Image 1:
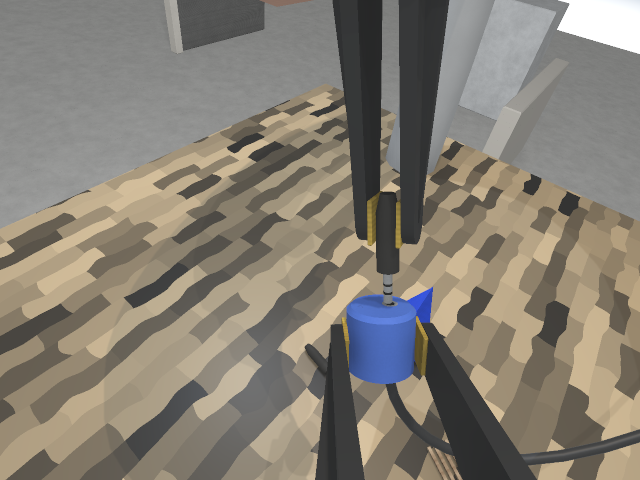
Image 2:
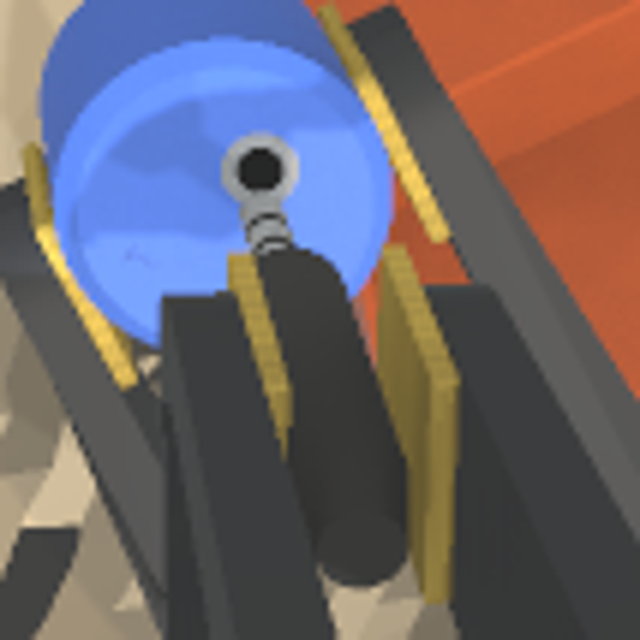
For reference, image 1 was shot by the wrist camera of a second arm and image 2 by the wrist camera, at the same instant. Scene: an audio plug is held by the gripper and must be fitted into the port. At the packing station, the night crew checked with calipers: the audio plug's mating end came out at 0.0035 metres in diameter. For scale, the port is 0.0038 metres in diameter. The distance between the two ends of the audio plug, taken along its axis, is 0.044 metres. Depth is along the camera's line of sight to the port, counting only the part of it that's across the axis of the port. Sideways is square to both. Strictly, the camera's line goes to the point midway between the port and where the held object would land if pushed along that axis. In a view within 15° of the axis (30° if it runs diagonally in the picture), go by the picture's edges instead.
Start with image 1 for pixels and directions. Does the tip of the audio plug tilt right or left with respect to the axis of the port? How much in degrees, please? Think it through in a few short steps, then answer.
Tip at (387, 302)
30 mm back along its center line: (387, 230)
If it were straight, that would be at (389, 228)
The difference has a component of 1.9 px left
At about 2.71 px/mm, that's 1.9 / 2.71 = 0.7 mm
Its tail end leans asin(0.7 / 30) = 1° that way, so its tip points right
Answer: right, 1 deg
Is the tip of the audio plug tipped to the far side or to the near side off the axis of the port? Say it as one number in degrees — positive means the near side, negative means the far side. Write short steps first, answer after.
Tip at (387, 302)
30 mm back along its center line: (387, 230)
If it were straight, that would be at (389, 228)
The difference has a component of 1.8 px to the near side
At about 0.53 px/mm, that's 1.8 / 0.53 = 3.4 mm
Its tail end leans asin(3.4 / 30) = 7° that way, so its tip points to the far side
Answer: -7
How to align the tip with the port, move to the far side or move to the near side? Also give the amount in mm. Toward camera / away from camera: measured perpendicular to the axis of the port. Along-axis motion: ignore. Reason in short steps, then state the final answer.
Image 1: tip at (387, 302), port at (389, 303)
Image 2: tip at (260, 207), port at (260, 170)
Let g be the gap along the axis, d the offset away from image 1's camera, and s the offset to the right in image 1
s ≈ -0.8 mm
In image 1 it looks 0.3 mm out along the axis: 0.93 g + 0.38 d = 0.3
In image 2 it looks 2.7 mm out along the axis: 0.38 g - 0.92 d + 0.08 s = 2.7
Solving: g = 1.3 mm, d = -2.5 mm
Answer: far side, 2.5 mm
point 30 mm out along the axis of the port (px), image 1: (391, 230)
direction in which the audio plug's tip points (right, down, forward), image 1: [0.06, 0.94, 0.33]
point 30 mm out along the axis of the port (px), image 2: (322, 331)
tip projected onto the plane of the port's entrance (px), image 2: (257, 201)
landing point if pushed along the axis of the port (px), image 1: (387, 305)
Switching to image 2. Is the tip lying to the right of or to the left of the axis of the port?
left
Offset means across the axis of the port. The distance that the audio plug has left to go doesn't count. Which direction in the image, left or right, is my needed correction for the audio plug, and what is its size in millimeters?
Right, 1.0 mm
